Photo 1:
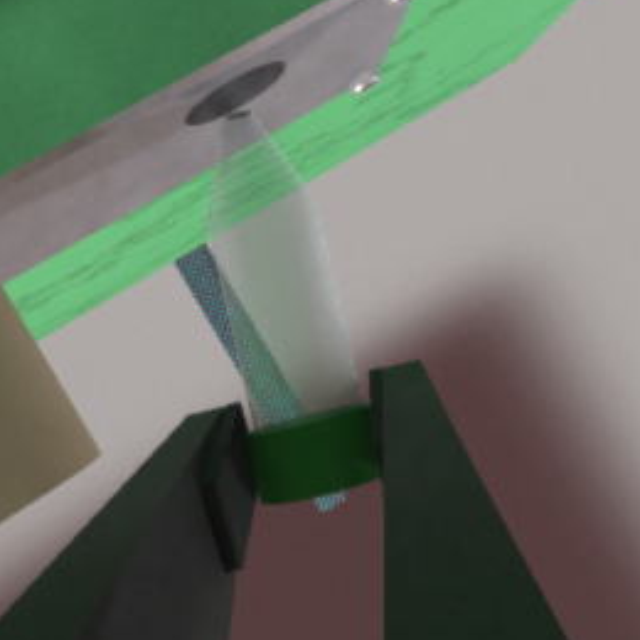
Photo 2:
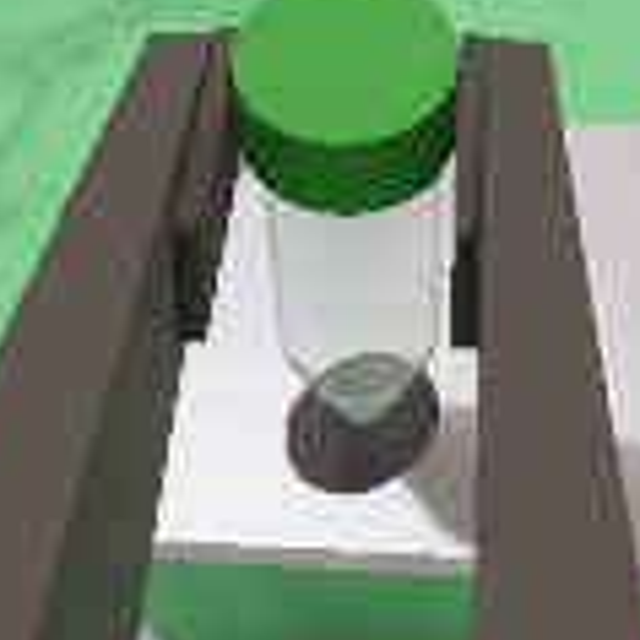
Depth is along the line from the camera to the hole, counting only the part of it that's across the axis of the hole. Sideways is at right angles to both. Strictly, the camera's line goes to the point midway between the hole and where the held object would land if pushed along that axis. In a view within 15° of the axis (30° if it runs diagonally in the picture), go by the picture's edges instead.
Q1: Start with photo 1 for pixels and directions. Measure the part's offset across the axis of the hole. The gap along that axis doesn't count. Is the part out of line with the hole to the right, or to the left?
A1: left

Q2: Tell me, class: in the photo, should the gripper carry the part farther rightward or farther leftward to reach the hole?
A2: It should carry it farther rightward.

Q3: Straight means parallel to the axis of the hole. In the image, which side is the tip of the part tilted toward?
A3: Right

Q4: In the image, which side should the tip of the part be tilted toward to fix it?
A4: Left
